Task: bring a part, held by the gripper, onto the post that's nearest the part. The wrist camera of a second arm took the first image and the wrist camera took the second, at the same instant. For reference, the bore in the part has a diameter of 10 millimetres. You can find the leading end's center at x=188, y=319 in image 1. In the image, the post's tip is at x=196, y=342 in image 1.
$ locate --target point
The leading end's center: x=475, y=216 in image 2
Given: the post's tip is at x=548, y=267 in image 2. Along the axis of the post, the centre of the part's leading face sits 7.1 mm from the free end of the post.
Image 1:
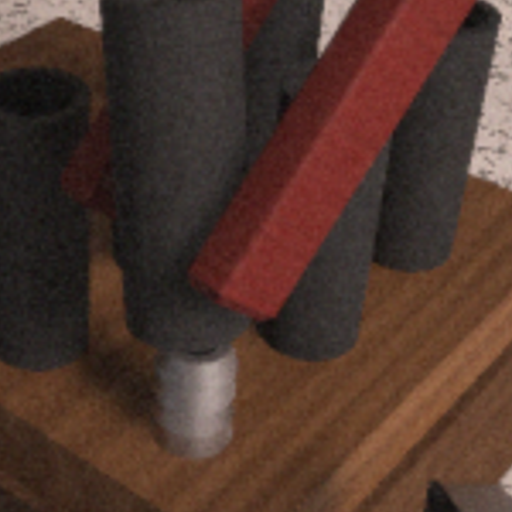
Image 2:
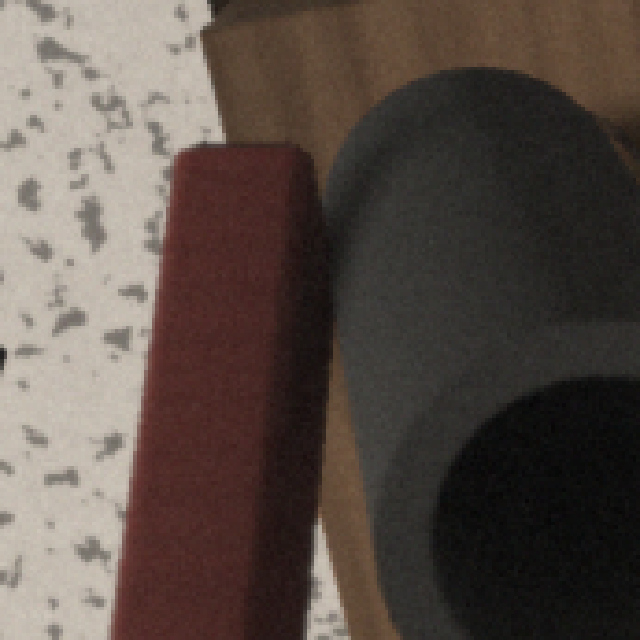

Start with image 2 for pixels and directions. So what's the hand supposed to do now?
Tilt the part's back end 10° left, pivoting on its leading end. Shift the part 0.27 cm right and 0.42 cm toward the bottom of the picture. Then slide it straight on.
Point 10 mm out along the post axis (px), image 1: x=201, y=271
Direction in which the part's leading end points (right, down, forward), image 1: [0.10, 0.89, 0.44]
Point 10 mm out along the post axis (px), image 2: x=536, y=328
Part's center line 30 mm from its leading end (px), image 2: x=569, y=459
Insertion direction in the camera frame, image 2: [0.02, -0.28, 0.96]
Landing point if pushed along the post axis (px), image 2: x=487, y=178
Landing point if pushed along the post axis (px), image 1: x=184, y=370
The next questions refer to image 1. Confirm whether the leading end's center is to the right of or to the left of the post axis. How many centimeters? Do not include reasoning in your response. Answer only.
Left, 0.11 cm
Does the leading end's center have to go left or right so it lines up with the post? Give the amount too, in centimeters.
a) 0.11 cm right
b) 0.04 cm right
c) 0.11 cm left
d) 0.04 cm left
a
